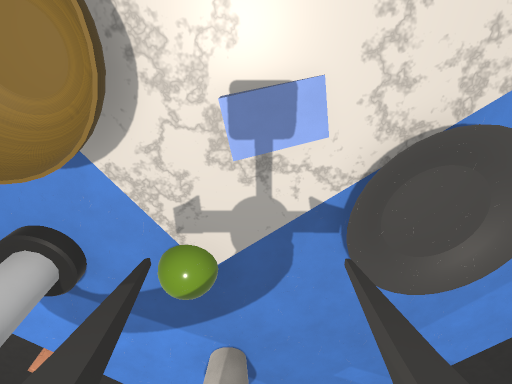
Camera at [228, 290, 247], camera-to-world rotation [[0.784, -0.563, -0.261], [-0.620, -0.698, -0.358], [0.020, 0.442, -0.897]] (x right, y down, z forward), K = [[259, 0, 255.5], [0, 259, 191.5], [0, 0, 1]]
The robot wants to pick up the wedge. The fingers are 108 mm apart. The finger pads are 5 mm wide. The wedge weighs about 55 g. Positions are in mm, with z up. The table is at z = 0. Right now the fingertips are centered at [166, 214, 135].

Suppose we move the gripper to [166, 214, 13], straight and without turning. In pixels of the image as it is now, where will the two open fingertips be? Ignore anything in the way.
[193, 175] and [304, 177]

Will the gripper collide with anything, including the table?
No

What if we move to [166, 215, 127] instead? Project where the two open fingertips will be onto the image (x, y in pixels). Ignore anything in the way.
[153, 251] and [340, 252]

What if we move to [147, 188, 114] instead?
[171, 277] and [329, 277]

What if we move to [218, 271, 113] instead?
[148, 110] and [364, 113]

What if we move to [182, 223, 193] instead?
[100, 346] and [432, 344]

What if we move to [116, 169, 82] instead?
[173, 280] and [300, 280]

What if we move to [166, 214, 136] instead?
[149, 263] and [345, 263]

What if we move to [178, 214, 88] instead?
[185, 207] and [337, 208]

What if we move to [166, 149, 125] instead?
[229, 310] and [388, 309]
